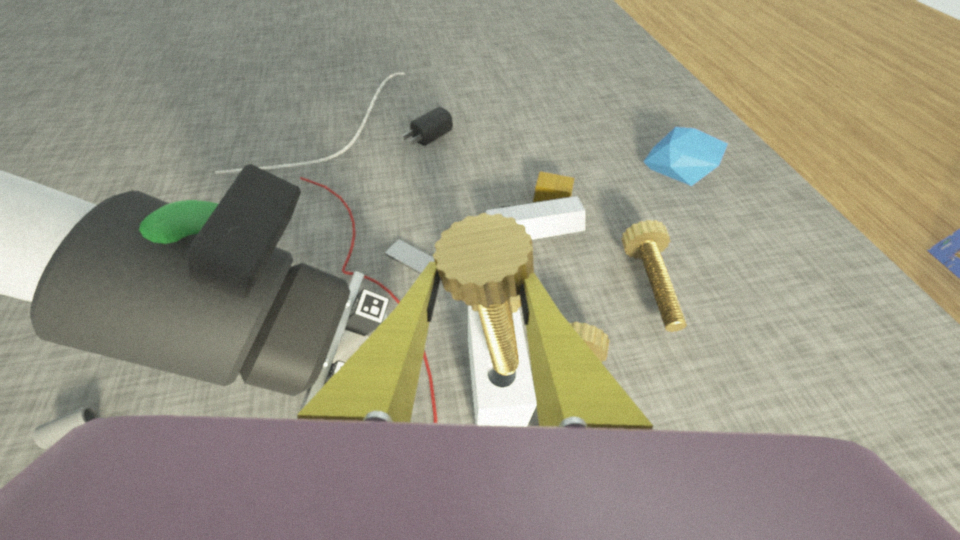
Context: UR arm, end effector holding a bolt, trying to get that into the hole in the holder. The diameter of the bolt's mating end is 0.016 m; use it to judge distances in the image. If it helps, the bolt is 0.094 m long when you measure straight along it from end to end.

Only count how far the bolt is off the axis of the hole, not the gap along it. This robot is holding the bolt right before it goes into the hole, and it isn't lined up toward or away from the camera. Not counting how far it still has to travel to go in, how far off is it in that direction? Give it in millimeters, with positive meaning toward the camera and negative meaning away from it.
-3.9 mm
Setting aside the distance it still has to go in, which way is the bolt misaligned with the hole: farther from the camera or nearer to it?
Farther
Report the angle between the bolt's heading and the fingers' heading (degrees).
67
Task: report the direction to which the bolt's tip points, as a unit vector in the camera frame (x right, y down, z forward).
[0.15, 0.65, 0.74]
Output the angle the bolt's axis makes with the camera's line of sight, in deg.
28
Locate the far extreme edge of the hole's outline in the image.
(504, 359)
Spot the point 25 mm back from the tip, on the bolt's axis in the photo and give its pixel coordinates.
(501, 339)
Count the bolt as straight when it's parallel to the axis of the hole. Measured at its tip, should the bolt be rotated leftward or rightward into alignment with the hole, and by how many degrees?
Leftward, 10°
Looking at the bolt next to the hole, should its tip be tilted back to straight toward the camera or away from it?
Its tip should be tilted back away from the camera.
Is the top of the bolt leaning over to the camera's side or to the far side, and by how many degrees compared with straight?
To the far side, 3 degrees.
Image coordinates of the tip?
(505, 362)
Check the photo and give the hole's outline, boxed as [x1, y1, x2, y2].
[486, 359, 516, 387]
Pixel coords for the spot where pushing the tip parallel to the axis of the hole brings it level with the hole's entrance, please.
(504, 367)
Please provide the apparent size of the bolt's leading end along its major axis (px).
26
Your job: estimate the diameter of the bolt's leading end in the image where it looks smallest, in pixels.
23
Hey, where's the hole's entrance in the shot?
(501, 373)
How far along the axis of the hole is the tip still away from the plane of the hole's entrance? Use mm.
6.7 mm
